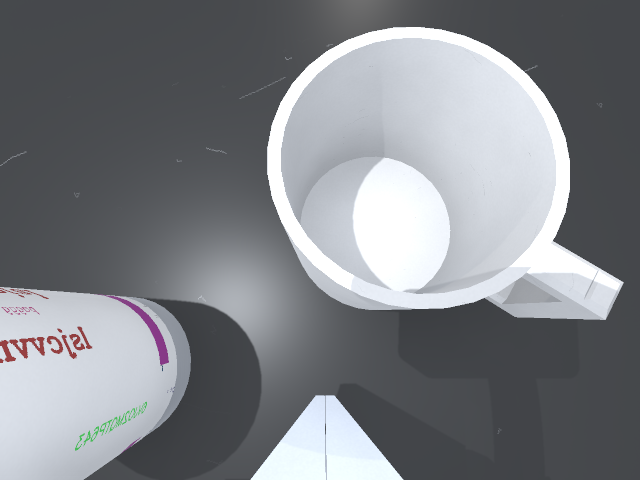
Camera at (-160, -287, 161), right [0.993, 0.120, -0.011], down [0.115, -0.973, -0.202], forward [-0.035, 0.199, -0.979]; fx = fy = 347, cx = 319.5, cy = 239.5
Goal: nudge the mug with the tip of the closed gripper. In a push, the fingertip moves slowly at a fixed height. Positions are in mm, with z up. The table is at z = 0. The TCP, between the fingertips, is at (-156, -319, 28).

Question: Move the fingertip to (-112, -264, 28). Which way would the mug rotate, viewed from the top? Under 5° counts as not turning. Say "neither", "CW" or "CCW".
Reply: CCW
